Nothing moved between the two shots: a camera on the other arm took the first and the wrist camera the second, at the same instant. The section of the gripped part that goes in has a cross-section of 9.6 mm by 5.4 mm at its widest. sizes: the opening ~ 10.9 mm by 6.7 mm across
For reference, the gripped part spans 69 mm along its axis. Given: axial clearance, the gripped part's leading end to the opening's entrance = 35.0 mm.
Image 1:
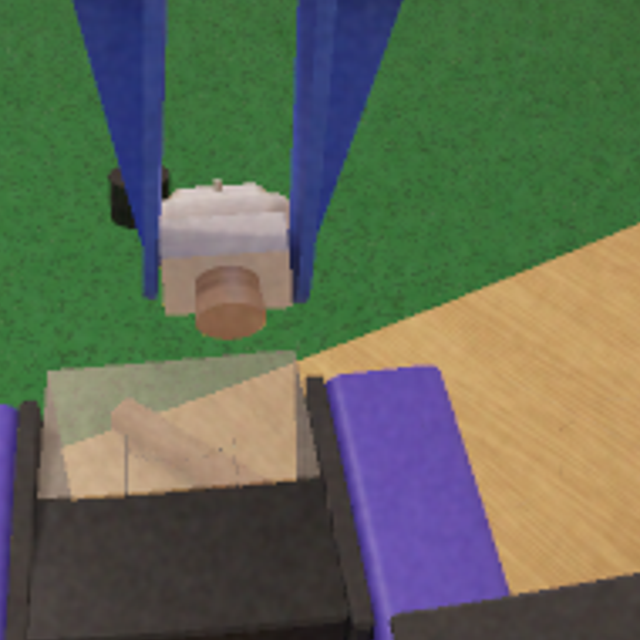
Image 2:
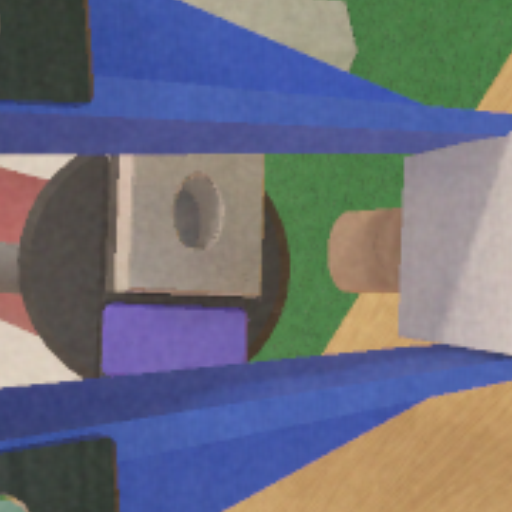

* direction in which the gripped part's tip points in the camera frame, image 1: [-0.01, 0.23, -0.97]
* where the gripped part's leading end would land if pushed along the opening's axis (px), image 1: [257, 508]
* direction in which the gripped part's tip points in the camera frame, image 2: [-0.59, -0.02, 0.81]
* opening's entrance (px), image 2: [198, 212]
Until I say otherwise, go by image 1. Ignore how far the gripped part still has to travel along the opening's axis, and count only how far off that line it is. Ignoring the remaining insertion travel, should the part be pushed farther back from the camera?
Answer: No.
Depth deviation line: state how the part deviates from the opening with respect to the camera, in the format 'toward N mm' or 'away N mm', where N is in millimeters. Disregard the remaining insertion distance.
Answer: away 12.0 mm
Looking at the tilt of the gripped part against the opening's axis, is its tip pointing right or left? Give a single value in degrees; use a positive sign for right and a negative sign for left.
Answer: -1
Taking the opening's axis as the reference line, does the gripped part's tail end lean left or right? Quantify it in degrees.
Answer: 1° right
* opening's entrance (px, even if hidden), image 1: [178, 433]
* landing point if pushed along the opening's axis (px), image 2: [275, 268]
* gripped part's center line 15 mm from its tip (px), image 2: [422, 249]
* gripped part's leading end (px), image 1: [230, 321]
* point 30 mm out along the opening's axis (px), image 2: [242, 186]
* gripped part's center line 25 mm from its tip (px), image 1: [225, 267]
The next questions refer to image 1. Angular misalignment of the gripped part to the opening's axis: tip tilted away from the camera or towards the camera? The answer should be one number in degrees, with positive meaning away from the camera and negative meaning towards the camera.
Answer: -16
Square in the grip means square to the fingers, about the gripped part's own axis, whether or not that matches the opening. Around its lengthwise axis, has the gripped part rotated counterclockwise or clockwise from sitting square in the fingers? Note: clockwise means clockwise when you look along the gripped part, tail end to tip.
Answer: clockwise
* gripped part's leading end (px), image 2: [345, 252]
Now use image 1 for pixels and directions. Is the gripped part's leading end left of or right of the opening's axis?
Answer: right
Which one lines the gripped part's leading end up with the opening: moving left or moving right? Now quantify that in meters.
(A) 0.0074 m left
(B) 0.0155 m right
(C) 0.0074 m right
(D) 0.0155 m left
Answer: A
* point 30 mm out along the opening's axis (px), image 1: [167, 273]
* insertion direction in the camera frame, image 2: [-0.34, 0.02, 0.94]
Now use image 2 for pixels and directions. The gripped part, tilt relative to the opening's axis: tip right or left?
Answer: left
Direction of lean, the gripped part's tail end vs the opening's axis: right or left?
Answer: right
